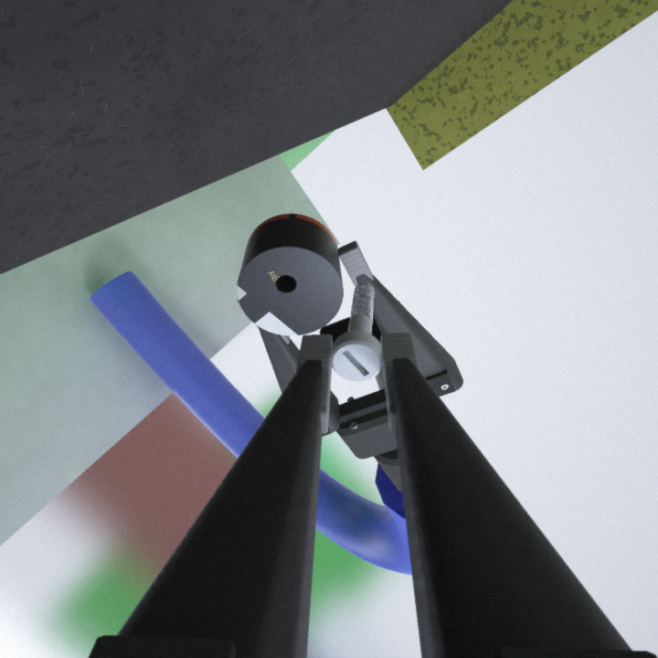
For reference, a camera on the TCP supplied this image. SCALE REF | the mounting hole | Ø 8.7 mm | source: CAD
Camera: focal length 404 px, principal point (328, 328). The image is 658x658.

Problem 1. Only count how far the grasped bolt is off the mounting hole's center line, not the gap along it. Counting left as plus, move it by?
30.9 mm
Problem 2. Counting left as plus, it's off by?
-30.9 mm
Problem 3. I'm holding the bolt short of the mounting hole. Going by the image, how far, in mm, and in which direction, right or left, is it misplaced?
30.9 mm, right
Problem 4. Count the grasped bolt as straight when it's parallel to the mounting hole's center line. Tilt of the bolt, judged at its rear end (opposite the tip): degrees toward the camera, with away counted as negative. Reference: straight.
6°
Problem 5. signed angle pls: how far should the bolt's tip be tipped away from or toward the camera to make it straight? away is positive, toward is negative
-6°
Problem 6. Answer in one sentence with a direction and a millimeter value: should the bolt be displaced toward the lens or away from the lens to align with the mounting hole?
It should be displaced 1.6 mm away from the lens.
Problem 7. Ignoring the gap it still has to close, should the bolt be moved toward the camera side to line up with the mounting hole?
No
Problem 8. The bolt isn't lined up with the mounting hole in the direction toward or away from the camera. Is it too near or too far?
Too near
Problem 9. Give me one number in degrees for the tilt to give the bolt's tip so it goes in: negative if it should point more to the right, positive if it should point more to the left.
+9°
